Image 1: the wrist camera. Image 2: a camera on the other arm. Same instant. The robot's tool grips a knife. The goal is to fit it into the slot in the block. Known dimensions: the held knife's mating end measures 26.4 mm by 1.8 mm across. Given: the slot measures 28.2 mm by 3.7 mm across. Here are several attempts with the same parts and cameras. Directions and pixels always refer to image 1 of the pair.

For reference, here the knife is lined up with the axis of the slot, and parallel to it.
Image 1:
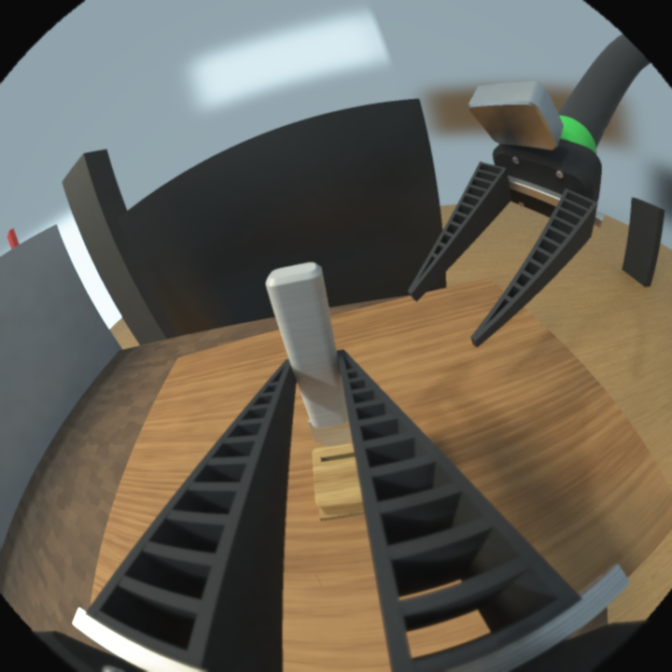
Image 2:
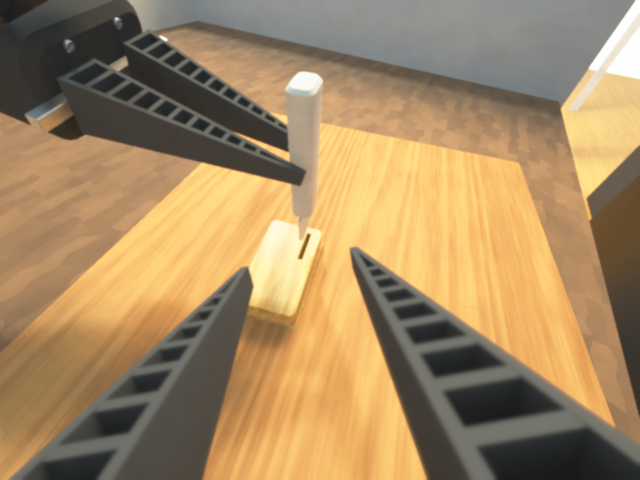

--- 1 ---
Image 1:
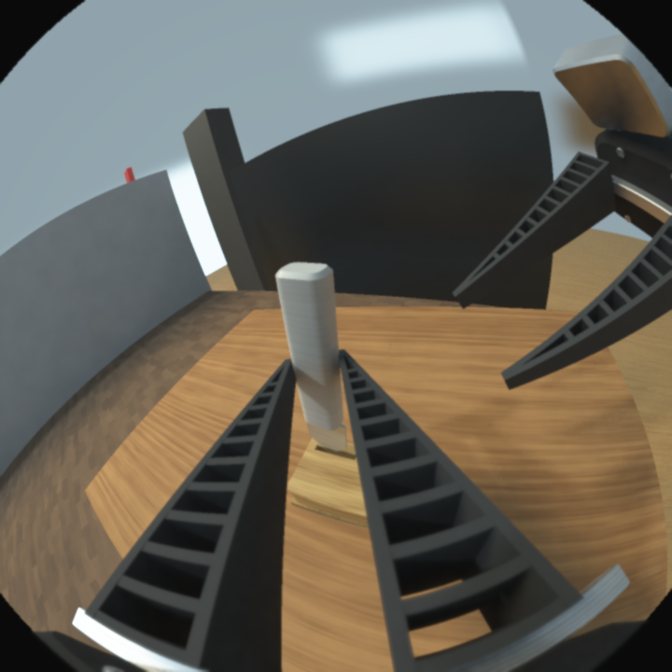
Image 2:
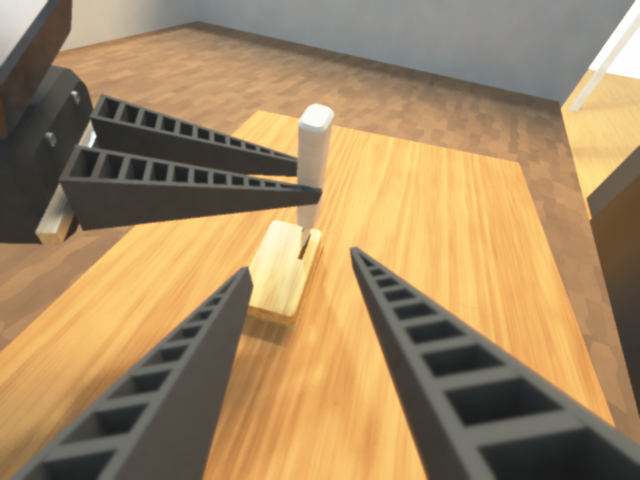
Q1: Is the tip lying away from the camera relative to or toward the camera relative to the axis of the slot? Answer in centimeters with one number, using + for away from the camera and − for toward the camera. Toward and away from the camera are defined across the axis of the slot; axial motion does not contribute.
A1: 0.29

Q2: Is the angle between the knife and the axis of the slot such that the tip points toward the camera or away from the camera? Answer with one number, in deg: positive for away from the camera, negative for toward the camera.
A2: -1
